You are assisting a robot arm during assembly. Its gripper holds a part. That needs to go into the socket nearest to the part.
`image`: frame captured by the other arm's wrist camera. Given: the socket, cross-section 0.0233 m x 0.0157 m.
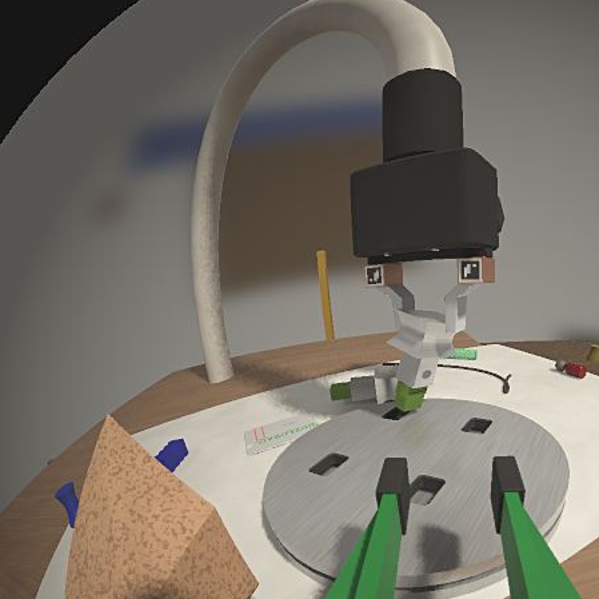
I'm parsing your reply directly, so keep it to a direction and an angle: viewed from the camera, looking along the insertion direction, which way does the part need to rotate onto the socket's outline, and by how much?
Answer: counterclockwise 14°
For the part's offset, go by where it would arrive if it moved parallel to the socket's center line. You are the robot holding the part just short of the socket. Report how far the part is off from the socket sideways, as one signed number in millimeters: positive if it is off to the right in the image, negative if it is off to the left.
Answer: +8.6 mm
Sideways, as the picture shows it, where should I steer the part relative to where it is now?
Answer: Further left
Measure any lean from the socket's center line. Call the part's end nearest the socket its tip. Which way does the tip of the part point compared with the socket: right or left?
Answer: Left
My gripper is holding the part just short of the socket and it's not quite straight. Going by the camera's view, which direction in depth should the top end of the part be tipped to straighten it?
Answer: Away from the camera
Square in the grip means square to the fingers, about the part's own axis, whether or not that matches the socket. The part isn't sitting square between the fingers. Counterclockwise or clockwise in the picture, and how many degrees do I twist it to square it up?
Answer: Counterclockwise, 14°
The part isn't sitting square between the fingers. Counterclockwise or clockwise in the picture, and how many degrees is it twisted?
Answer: Clockwise, 14°
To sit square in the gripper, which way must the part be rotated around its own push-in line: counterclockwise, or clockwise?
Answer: It must be rotated counterclockwise, by 14 degrees.
